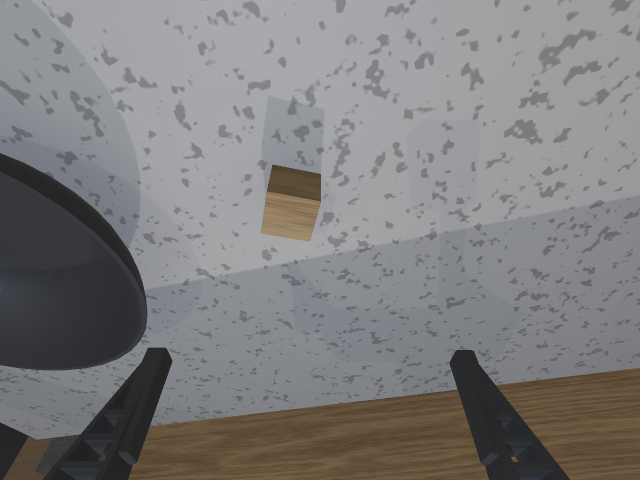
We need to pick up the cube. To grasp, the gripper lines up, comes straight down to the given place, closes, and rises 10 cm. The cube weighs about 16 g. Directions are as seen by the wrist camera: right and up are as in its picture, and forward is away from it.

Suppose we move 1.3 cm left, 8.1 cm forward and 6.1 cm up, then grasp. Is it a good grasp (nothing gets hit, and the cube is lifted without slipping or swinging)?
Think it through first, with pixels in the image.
Open fingertips: (208, 206) and (378, 208)
Their height above the table: 1.7 cm
Way in: clear.
The fingers overlap it by 1.3 cm from their tips.
Width at the pads: 3.1 cm
Once gripped, the pads press on it about 10° from head-on.
Weight: about 16 g
Center of mass: (291, 203), 0.2 cm horizontally from the middle of where it's gripped
The pads can hold that.
Answer: Yes

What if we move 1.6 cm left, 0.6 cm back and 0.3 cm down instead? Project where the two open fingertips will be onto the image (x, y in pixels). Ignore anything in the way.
(117, 367) and (413, 369)

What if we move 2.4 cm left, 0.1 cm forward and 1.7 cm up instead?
(105, 305) and (384, 308)

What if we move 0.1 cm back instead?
(168, 355) and (453, 357)
